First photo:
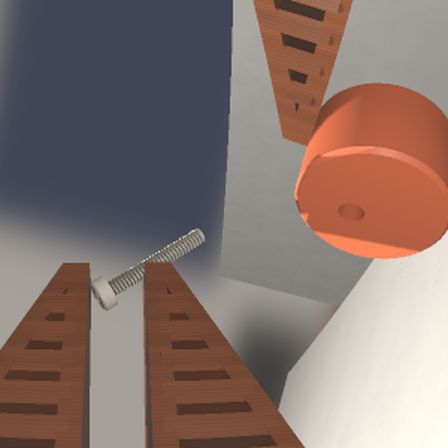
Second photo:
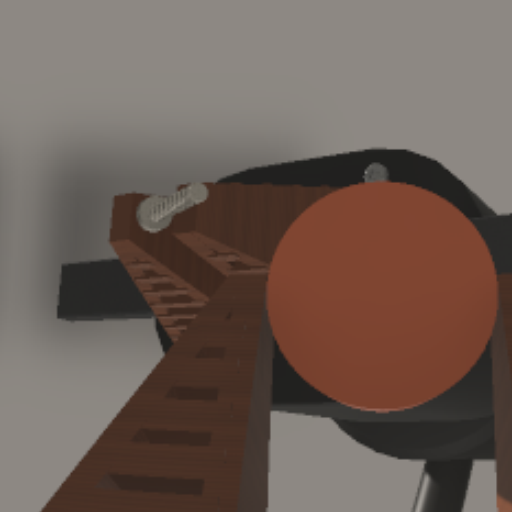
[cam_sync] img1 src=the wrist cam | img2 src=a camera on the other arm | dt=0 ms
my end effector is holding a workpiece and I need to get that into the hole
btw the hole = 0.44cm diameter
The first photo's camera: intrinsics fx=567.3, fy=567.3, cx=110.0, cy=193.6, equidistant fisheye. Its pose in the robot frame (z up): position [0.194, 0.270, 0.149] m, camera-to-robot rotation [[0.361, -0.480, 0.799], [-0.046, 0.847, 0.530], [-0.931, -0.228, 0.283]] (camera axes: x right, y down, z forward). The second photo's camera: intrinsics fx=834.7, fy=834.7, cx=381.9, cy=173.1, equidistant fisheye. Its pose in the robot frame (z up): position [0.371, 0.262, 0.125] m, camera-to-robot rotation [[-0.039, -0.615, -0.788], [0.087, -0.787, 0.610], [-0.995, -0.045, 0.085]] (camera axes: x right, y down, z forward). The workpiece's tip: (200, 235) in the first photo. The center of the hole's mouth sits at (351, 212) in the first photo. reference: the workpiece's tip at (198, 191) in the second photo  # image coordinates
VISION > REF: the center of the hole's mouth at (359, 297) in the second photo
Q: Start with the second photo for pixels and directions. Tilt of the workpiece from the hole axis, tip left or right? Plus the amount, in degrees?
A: right, 33 degrees
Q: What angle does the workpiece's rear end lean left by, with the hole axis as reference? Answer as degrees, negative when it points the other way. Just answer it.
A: 33
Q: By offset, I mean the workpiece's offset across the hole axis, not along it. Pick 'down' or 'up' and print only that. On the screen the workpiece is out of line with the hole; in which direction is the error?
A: up
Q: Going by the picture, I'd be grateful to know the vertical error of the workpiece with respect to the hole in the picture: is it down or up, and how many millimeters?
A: Up, 15 mm
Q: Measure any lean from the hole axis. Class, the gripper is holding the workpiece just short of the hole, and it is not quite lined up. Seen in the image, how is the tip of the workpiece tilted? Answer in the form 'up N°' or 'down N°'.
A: down 3°
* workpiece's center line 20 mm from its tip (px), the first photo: (107, 291)
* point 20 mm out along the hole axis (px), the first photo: (326, 318)
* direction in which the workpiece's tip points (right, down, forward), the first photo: [0.85, -0.47, 0.26]
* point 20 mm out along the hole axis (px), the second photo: (362, 317)
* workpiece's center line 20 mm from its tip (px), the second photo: (155, 213)
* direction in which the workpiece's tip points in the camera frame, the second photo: [0.55, -0.20, -0.81]
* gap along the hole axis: 3 mm
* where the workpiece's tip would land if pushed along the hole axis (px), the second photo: (193, 184)
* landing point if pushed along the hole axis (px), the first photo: (206, 220)
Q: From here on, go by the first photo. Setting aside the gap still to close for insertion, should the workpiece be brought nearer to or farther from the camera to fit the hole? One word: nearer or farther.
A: nearer
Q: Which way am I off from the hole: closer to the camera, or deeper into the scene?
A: Deeper into the scene.
